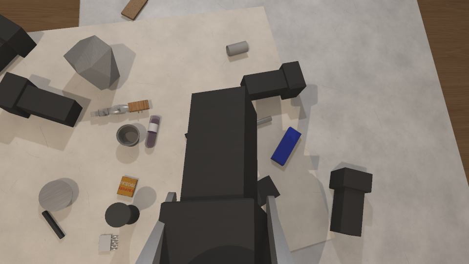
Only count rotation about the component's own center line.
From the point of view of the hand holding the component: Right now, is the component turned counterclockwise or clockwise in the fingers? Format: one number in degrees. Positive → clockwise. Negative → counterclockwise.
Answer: -17
